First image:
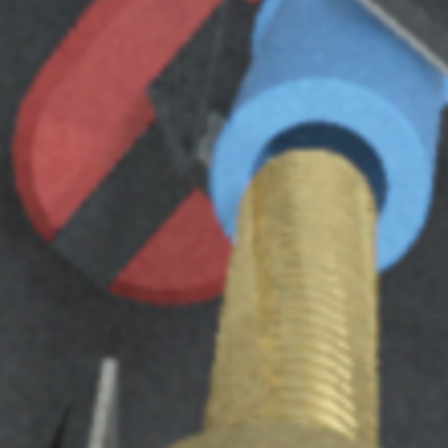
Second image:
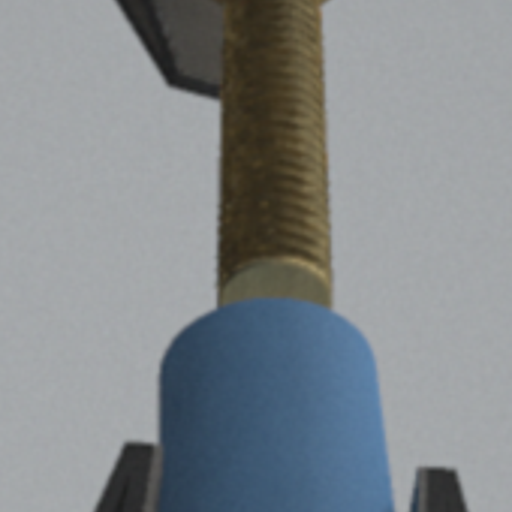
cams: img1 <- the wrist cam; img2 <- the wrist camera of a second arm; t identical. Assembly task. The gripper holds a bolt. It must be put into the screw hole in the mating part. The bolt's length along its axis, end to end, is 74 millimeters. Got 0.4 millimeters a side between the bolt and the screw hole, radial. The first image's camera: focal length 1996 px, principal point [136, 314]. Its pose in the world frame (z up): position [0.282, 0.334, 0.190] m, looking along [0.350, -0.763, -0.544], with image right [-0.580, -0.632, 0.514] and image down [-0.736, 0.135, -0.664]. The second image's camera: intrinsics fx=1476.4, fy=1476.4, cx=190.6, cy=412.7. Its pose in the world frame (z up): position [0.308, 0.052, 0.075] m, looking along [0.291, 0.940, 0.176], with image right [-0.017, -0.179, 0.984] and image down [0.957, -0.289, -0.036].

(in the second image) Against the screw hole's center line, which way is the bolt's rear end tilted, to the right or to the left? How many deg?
2 deg right

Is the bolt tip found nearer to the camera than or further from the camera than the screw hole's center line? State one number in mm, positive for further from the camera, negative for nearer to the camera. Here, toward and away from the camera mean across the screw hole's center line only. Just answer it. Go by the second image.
1.1

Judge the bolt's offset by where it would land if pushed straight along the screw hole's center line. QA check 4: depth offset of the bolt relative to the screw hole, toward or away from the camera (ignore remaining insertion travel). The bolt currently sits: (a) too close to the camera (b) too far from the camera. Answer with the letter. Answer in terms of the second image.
b

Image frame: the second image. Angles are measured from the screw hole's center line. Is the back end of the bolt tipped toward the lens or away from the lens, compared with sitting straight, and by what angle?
Toward the lens, 3°

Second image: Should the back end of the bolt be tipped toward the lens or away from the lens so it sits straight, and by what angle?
Away from the lens, 3°
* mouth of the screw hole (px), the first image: [318, 186]
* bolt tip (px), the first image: [307, 211]
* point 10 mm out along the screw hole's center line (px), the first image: [308, 224]
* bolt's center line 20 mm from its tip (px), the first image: [300, 303]
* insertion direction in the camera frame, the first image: [0.17, -0.39, 0.90]
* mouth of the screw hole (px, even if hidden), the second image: [267, 374]
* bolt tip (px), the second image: [274, 303]
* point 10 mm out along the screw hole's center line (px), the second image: [262, 301]
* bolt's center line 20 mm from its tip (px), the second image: [273, 168]
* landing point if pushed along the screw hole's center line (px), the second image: [279, 382]
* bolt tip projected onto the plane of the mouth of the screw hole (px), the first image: [319, 170]
